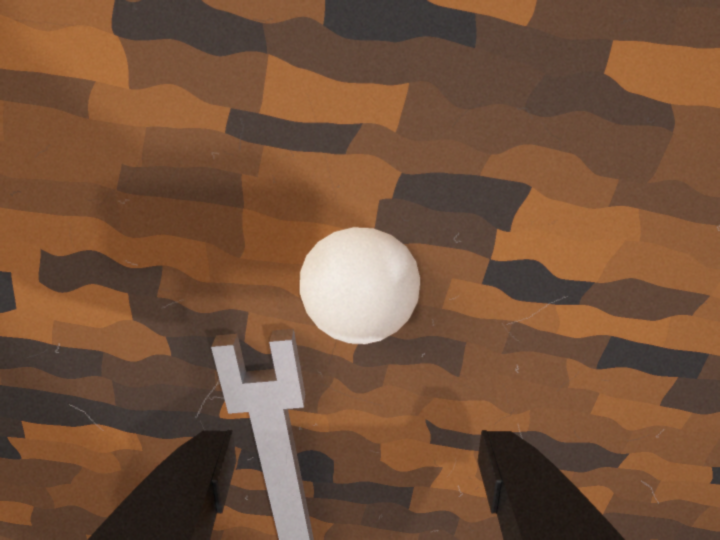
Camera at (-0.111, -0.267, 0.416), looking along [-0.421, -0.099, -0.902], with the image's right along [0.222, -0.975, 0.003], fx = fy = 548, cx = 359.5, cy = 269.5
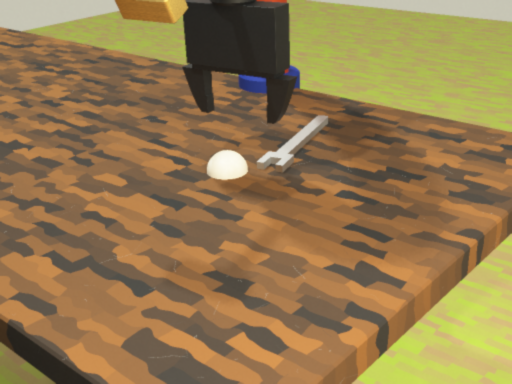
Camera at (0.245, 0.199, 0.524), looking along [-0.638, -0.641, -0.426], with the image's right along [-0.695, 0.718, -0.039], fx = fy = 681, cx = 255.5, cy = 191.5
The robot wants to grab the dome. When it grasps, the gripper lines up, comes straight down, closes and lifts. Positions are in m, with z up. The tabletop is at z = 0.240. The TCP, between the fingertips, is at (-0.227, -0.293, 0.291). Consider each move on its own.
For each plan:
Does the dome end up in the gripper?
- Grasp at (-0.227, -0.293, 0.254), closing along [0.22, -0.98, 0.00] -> No.
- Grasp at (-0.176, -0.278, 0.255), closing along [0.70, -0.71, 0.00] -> No.
